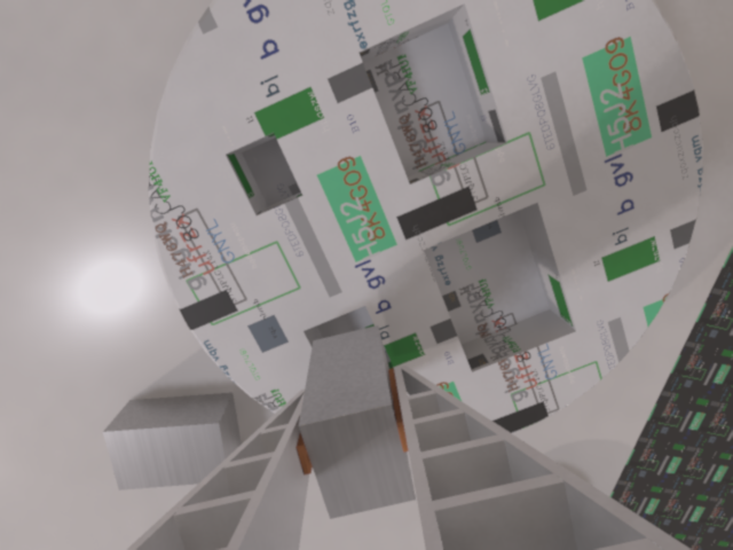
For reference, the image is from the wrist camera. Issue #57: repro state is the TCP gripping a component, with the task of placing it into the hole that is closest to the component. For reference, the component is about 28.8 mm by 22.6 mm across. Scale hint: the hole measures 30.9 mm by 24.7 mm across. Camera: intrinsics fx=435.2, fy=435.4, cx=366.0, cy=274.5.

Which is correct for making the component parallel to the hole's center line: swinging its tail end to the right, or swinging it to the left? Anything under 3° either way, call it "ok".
ok

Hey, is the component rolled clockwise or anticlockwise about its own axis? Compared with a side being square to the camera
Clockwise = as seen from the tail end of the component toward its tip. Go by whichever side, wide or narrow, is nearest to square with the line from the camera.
anticlockwise

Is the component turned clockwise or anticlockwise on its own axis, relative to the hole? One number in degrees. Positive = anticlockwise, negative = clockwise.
-9.5

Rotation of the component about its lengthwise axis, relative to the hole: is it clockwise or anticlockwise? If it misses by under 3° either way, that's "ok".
clockwise

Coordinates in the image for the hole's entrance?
[351, 353]

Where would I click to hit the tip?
[355, 369]

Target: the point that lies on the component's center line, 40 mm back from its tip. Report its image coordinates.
[358, 447]

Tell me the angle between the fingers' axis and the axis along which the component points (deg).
8.7°

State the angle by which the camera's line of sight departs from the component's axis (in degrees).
29.3°

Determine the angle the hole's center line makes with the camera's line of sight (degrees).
27.2°

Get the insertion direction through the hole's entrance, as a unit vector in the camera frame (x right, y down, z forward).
[-0.04, -0.29, 0.96]

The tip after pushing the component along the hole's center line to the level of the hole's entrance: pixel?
[355, 353]
